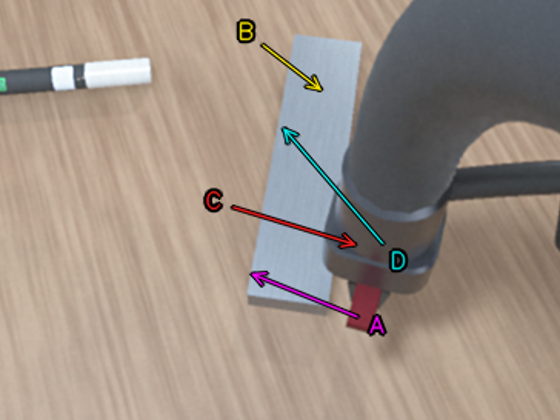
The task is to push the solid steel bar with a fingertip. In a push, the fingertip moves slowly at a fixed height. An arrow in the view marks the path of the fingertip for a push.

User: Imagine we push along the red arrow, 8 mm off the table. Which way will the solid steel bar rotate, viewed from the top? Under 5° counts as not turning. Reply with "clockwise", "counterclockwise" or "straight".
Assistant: counterclockwise
